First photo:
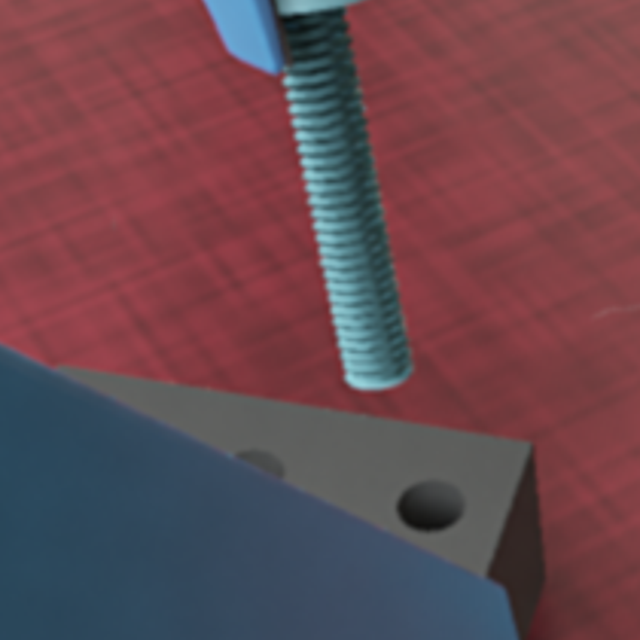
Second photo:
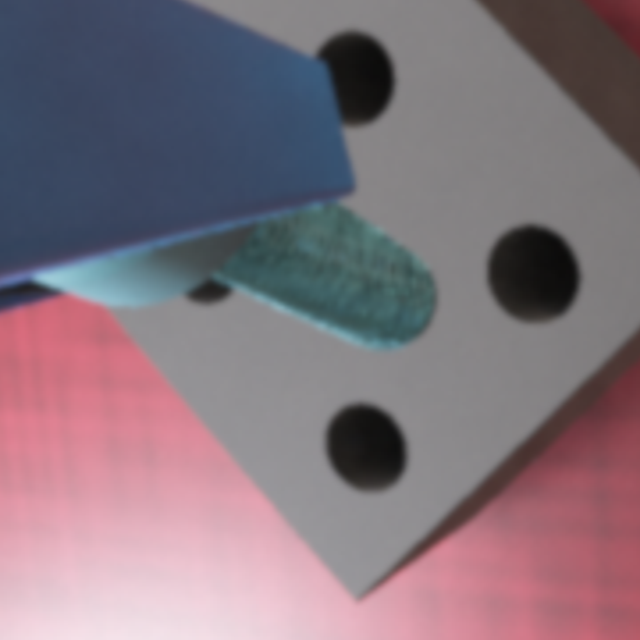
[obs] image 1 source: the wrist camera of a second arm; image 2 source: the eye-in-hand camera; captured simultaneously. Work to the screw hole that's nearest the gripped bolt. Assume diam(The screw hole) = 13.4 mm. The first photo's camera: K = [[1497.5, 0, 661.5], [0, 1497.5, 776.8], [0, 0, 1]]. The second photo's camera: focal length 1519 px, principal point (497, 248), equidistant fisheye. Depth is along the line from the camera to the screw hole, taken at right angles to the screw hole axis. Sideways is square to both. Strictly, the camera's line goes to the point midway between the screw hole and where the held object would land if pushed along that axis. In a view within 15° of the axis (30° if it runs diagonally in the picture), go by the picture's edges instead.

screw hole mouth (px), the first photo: (431, 506)
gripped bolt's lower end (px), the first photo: (380, 375)
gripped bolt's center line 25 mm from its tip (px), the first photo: (352, 230)
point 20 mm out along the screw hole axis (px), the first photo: (417, 431)
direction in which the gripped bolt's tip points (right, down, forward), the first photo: [0.08, 0.79, 0.61]
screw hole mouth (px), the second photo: (533, 274)
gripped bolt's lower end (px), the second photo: (389, 300)
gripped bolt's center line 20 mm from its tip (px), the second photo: (324, 264)
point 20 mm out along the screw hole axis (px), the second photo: (471, 300)
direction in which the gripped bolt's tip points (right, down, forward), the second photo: [0.25, 0.21, 0.94]
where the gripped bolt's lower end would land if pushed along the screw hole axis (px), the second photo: (505, 257)
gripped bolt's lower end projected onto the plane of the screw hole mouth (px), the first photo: (407, 507)

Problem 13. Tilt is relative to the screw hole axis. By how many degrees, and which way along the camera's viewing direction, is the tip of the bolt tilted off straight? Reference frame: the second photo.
15° away from the camera

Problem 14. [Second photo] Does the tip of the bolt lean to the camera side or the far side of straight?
It leans to the far side, by 15°.

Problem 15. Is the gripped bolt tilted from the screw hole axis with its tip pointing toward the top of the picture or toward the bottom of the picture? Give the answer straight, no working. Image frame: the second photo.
down

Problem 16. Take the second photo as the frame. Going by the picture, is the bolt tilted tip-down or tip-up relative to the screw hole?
tip-down

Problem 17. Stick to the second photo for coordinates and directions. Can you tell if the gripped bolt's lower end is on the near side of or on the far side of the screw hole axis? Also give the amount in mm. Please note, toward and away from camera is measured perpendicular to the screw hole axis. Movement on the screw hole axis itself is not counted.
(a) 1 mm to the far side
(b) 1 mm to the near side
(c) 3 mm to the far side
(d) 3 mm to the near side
c
